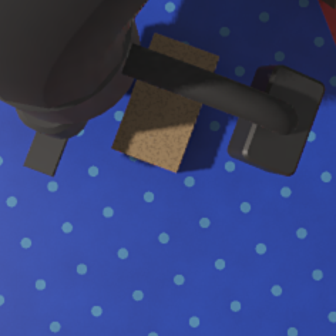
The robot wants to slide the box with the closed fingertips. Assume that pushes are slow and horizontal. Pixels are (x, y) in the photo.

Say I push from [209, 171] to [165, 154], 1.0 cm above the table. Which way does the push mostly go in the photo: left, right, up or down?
left

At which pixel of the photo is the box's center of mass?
[165, 103]

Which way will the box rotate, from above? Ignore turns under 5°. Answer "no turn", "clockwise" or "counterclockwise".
clockwise
